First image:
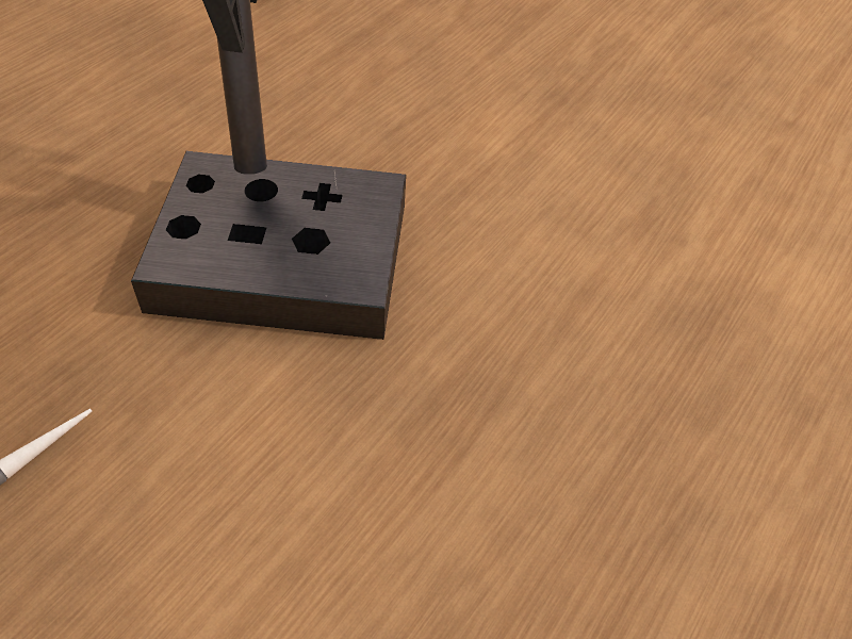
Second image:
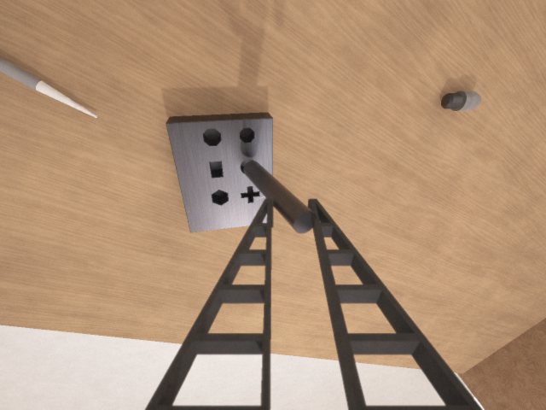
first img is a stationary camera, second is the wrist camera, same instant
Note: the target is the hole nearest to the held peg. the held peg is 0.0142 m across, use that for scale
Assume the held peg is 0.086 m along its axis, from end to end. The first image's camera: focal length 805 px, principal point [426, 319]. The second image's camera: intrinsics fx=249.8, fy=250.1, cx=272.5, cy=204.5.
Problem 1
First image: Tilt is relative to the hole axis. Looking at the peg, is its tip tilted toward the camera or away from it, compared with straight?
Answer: toward
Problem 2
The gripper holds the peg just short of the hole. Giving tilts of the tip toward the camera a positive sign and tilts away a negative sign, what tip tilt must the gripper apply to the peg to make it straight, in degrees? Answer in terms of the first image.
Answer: -13°
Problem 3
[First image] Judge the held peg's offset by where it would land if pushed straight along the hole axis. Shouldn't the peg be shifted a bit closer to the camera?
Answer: Yes
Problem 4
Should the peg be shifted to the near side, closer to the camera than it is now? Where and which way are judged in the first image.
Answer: Yes
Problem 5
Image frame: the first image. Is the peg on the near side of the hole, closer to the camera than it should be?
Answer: No
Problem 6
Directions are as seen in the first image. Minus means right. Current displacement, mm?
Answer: 3.1 mm
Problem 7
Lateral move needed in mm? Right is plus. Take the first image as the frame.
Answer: 3.1 mm
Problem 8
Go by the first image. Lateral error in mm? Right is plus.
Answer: -3.1 mm
